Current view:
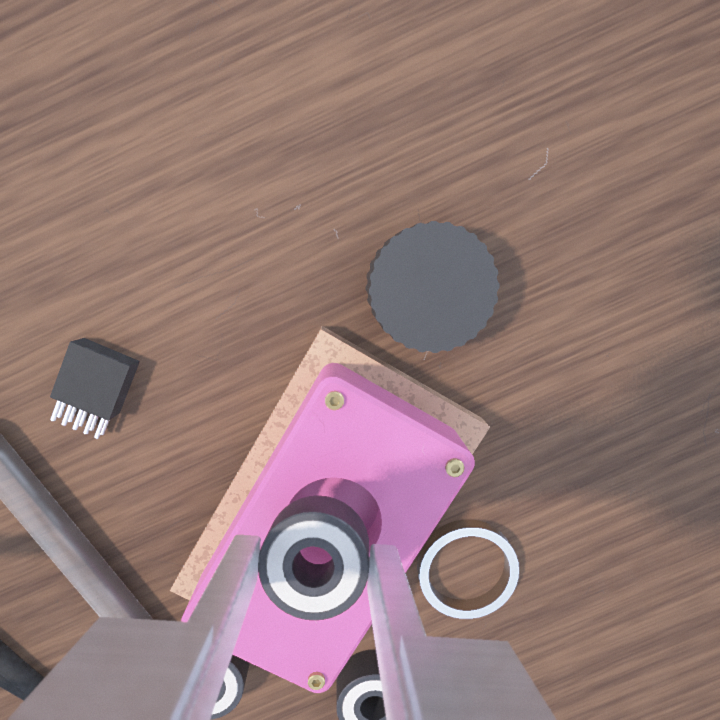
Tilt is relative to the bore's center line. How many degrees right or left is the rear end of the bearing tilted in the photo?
4° left.
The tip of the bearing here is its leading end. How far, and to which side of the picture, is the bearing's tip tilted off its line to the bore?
4° to the right
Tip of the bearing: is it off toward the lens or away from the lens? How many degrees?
Away from the lens, 6°
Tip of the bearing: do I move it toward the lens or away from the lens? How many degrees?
Toward the lens, 6°
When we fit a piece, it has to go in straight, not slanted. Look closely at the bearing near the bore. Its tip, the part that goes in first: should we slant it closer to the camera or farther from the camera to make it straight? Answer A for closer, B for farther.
A
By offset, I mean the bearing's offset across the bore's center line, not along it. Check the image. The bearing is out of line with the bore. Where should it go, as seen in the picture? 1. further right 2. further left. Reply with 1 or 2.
1
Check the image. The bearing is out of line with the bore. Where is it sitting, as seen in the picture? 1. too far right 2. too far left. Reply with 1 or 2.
2
